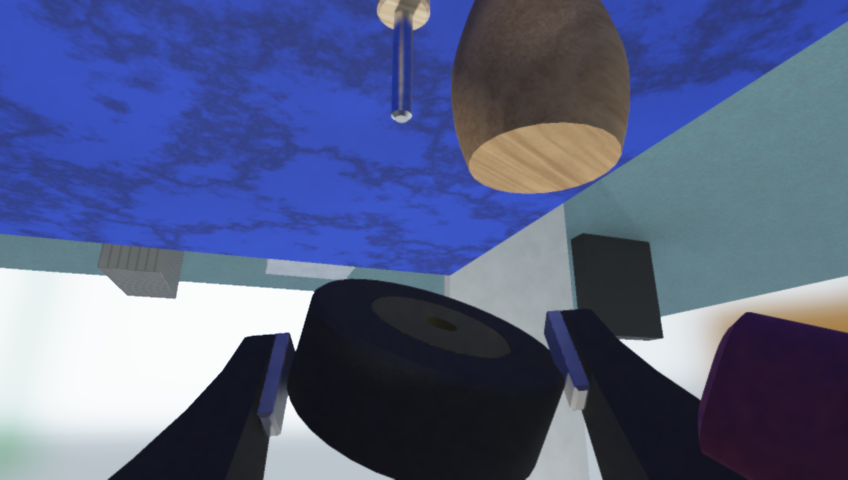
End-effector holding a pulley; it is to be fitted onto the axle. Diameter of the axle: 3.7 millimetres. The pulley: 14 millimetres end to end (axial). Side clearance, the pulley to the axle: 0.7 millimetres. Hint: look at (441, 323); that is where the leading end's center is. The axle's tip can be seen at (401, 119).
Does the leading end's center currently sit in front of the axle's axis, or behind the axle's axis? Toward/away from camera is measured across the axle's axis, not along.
In front
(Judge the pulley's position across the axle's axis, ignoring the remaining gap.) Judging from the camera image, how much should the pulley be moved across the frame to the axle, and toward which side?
6.8 mm toward the left
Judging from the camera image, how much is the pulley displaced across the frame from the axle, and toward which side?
6.8 mm toward the right
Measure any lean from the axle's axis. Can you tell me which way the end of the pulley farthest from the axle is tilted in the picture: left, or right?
Left
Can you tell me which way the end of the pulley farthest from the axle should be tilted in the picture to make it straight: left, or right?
Right
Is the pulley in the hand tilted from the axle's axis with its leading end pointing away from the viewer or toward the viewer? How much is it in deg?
27° toward
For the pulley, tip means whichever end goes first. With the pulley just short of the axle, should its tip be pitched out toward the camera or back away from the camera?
Back away from the camera
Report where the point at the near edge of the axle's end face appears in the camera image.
(401, 115)
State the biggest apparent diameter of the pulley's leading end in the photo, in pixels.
268
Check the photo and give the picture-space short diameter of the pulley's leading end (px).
77
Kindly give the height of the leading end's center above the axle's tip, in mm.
36.9
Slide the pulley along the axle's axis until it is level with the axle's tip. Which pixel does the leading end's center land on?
(439, 115)
